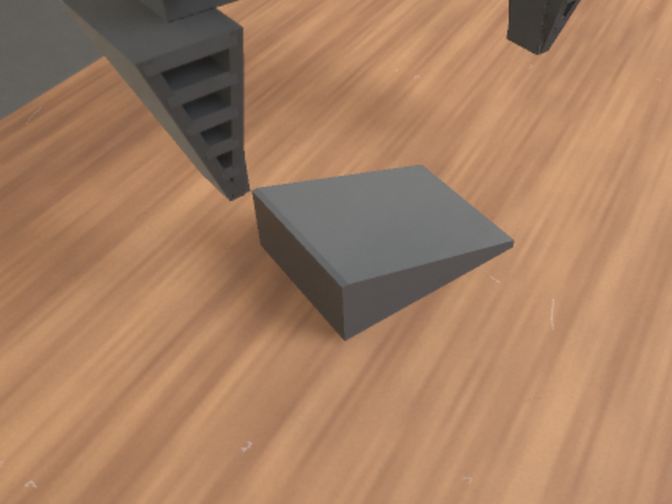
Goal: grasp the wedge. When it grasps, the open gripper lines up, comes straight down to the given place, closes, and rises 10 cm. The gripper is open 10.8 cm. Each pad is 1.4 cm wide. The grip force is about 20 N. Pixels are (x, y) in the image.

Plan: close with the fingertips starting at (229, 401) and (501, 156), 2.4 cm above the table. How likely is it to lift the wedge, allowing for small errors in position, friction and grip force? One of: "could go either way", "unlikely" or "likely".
unlikely
